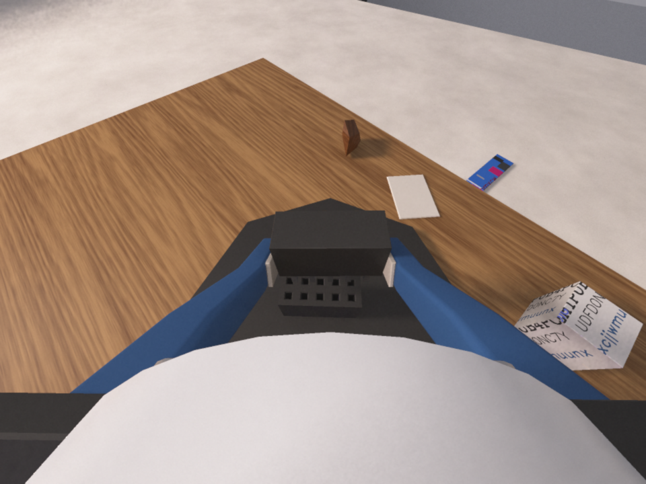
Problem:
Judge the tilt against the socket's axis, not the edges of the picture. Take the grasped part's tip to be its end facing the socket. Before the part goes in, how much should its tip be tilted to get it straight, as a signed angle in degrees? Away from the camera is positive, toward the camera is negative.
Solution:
+5°

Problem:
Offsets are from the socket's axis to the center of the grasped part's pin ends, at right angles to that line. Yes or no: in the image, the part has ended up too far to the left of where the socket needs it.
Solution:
No

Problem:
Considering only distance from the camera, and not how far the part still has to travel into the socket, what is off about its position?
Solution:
It is too far from the camera

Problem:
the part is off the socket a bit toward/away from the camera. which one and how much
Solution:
away, 3.1 mm

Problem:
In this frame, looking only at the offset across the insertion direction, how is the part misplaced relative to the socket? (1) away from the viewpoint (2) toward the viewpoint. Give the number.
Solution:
1

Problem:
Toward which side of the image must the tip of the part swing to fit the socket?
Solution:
Left

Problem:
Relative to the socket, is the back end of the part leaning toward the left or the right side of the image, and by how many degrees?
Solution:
Toward the left side, 2 degrees

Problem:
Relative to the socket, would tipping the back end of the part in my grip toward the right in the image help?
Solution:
Yes
